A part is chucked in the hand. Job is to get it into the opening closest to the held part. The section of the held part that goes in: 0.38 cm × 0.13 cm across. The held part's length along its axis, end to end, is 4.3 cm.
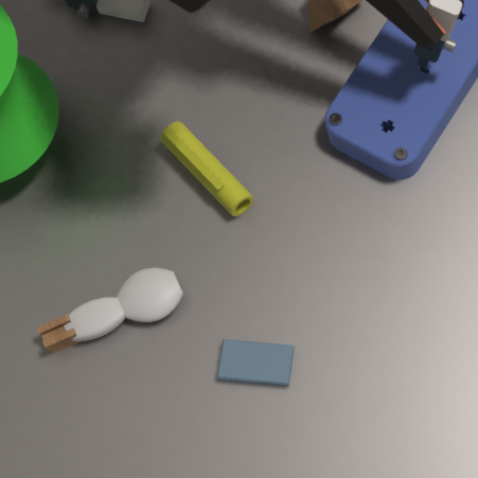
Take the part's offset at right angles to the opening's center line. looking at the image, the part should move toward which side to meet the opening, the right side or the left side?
the right side
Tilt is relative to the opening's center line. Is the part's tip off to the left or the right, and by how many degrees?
The left, 14°
